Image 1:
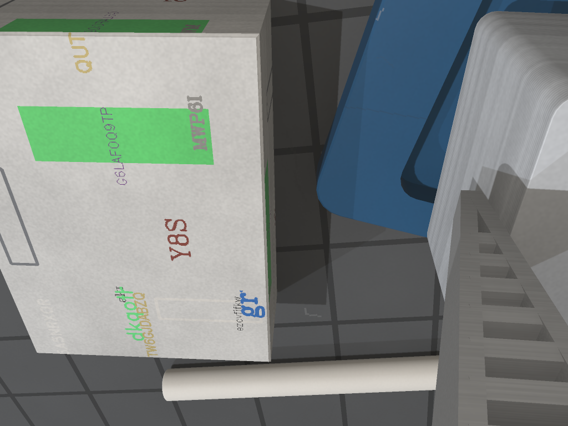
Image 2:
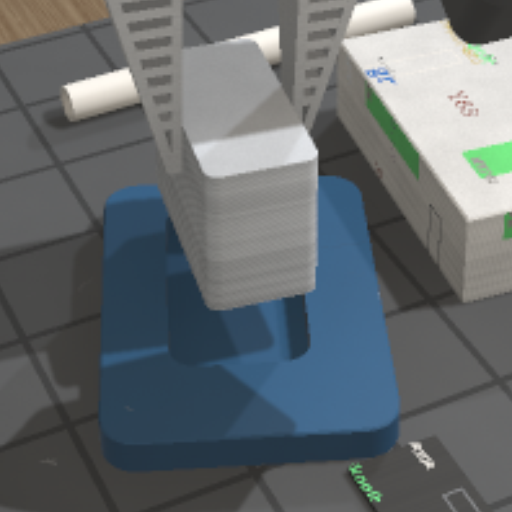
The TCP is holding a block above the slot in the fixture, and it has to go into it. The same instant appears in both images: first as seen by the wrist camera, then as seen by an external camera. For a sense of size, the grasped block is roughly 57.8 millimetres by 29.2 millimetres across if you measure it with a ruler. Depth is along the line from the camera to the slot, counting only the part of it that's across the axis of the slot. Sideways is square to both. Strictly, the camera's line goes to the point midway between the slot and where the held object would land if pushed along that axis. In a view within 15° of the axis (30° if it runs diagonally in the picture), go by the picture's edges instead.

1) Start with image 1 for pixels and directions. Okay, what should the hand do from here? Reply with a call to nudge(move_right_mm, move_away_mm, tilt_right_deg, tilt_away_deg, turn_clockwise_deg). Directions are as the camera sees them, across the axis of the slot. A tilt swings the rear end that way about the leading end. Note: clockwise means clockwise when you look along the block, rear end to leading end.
nudge(6.5, -3.9, 0, 1, 13)
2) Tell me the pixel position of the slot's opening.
(518, 99)
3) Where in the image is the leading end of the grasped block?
(513, 147)
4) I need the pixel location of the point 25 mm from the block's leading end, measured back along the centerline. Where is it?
(554, 210)
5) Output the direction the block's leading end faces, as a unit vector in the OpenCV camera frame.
[0.06, -0.57, 0.82]
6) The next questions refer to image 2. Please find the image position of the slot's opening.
(234, 279)
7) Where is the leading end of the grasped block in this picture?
(233, 232)
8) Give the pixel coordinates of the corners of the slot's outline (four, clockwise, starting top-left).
(165, 207), (292, 201), (313, 359), (168, 367)
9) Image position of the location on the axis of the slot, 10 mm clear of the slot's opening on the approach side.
(233, 249)
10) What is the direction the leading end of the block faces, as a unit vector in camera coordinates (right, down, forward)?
[0.00, 0.87, 0.49]
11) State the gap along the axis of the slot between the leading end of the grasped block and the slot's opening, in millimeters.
10 mm
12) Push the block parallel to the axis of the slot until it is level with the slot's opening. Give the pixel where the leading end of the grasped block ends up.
(234, 260)
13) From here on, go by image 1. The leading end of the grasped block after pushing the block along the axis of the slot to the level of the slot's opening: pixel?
(500, 128)
